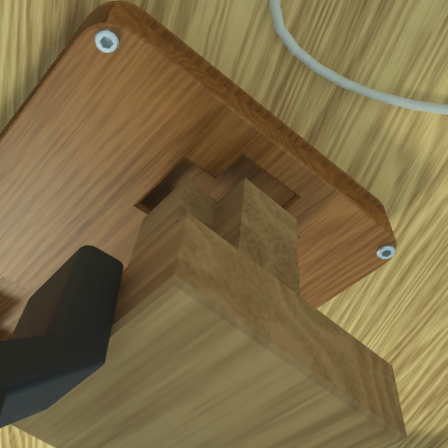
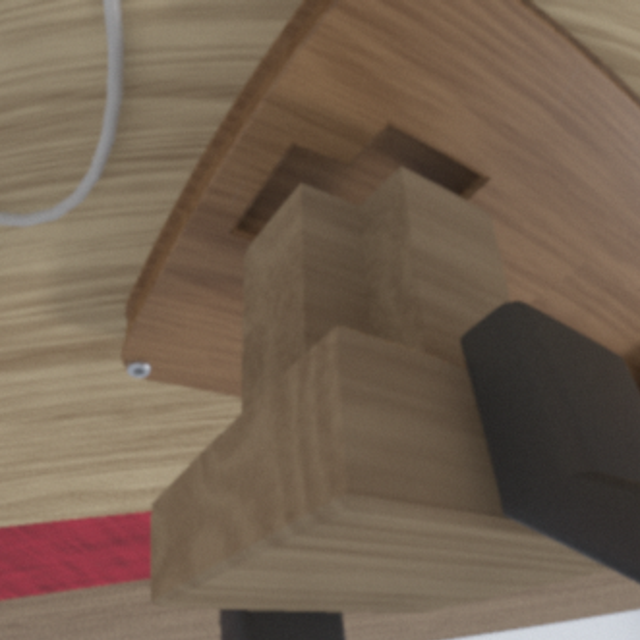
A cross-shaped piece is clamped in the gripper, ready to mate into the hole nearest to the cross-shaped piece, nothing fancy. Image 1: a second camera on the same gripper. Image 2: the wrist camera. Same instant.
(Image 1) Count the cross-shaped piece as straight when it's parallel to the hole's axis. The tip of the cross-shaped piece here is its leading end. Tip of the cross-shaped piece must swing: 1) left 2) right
1
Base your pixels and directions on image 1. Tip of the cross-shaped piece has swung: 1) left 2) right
2
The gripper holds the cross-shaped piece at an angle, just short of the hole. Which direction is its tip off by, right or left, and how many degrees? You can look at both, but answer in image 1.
Right, 5.1 degrees
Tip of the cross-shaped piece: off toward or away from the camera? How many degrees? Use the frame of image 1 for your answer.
Away, 4.2°
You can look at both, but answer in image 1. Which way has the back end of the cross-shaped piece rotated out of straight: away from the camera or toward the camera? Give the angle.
Toward the camera, 4.2°
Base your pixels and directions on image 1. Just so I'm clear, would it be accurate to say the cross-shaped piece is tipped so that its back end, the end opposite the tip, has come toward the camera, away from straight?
Yes
